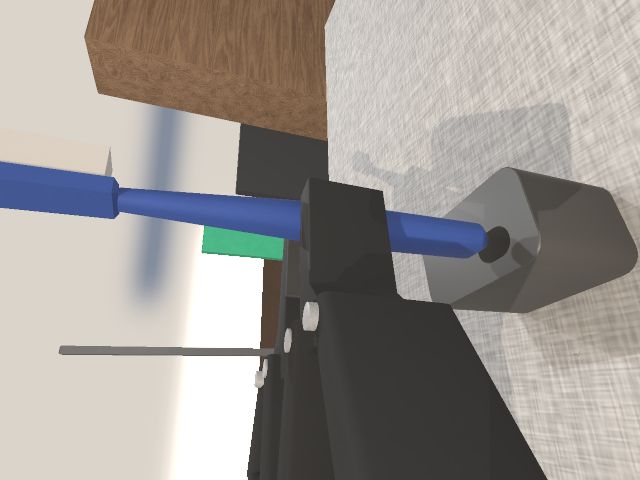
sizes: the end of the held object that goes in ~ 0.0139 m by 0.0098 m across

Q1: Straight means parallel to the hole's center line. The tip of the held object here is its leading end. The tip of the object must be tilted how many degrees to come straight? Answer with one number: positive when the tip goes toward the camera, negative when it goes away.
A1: +4°
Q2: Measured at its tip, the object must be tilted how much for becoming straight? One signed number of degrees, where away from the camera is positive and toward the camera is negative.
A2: -4°
